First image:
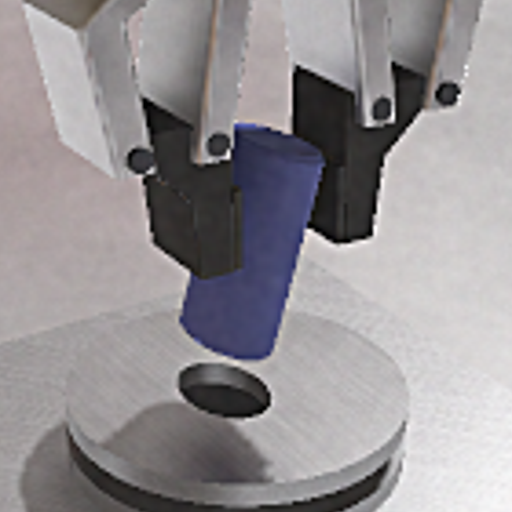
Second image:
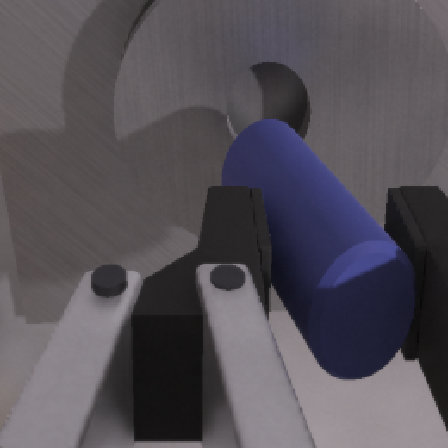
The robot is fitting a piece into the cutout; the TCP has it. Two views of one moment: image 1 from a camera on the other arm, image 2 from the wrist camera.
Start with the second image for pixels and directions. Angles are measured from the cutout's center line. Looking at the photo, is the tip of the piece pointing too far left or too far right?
It's pointing too far left.
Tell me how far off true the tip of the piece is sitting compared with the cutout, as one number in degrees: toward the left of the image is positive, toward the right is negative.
16.0°
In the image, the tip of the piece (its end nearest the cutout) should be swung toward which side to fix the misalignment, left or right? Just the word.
right
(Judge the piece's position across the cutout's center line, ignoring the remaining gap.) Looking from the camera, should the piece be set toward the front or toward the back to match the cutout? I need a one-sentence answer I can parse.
It should be set toward the front.
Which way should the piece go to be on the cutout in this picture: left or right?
right
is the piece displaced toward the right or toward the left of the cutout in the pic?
toward the left
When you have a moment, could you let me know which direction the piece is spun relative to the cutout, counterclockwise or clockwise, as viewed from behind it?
Clockwise
